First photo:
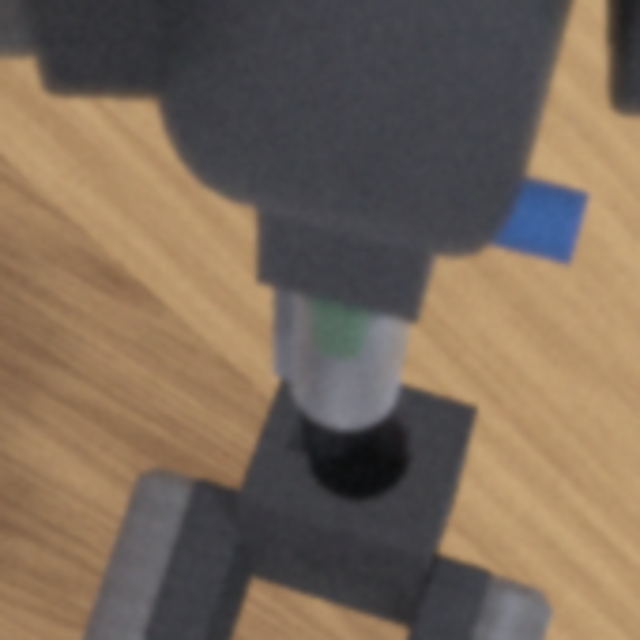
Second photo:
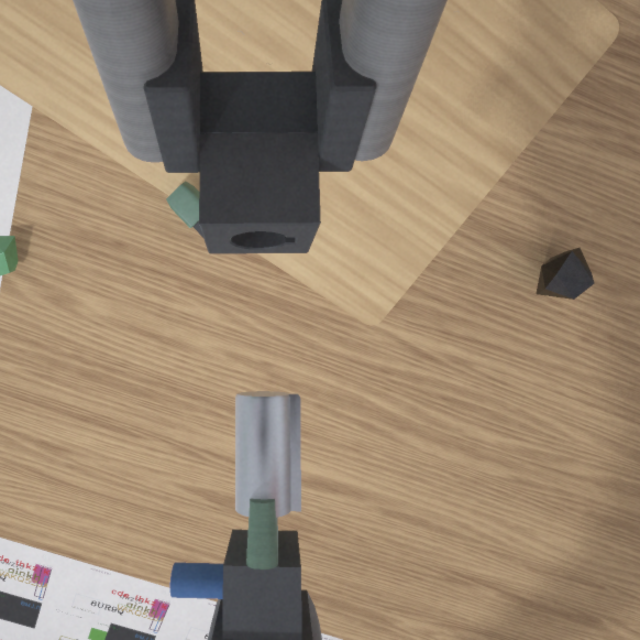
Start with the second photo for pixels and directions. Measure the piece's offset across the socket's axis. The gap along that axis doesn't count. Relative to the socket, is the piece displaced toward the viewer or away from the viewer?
Toward the viewer
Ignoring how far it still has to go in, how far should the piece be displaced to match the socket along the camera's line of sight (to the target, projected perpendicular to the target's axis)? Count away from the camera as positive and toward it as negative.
+4.9 mm
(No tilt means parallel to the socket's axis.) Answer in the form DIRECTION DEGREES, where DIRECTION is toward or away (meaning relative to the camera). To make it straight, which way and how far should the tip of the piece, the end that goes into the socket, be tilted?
away 4.9
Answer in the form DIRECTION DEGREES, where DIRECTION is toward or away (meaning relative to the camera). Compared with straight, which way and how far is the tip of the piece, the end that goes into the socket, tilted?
toward 4.9
